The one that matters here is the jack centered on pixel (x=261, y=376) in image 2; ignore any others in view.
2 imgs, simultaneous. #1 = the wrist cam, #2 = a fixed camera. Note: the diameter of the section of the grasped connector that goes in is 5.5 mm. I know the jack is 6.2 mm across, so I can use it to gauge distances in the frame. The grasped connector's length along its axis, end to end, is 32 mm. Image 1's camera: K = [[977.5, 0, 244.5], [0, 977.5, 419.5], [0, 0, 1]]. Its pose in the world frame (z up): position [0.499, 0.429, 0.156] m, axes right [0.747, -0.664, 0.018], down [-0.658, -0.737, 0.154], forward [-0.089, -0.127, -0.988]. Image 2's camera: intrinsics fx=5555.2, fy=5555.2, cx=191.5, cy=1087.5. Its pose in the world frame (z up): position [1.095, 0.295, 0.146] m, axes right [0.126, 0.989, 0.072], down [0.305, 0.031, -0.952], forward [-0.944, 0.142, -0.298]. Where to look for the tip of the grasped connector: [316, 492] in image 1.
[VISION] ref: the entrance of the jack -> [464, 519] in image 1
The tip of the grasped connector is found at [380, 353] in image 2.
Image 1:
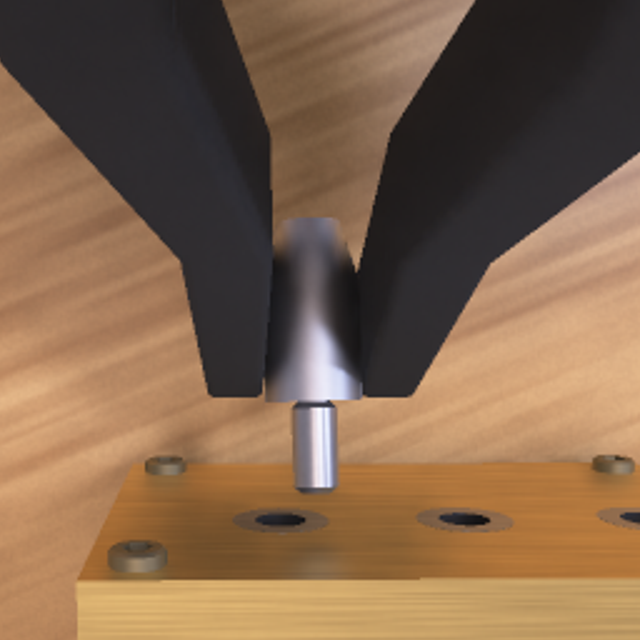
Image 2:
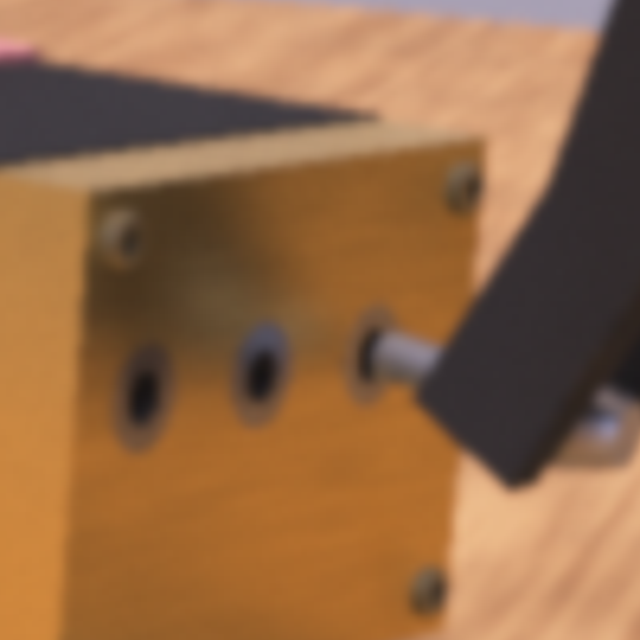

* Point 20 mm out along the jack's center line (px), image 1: [470, 356]
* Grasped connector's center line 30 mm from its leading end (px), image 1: [308, 241]
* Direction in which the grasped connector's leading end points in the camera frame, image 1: [0.03, 1.00, 0.02]
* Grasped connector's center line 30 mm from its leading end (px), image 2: [611, 431]
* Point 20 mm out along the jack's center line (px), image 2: [416, 405]
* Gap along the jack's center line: 3.7 mm
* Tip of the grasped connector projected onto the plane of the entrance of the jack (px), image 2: [352, 347]
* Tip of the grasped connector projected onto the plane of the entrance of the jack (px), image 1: [316, 522]
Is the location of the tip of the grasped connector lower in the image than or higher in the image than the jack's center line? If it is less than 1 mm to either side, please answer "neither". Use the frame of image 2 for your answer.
Higher
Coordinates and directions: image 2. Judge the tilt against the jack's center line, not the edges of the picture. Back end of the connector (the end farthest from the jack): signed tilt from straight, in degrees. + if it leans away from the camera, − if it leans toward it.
3.4°
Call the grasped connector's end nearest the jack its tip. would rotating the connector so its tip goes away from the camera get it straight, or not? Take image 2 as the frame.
yes
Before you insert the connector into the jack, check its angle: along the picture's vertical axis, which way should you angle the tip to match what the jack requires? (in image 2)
Down
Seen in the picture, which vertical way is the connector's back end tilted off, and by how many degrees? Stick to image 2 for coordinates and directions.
Down, 7.1°
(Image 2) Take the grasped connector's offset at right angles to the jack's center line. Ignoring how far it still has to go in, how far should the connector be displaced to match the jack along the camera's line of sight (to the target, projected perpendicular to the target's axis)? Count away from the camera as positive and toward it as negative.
-17.6 mm
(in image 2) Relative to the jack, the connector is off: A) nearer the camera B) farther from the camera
B
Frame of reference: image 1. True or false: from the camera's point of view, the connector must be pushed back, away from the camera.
True
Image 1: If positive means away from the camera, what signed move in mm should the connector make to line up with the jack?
+4.3 mm
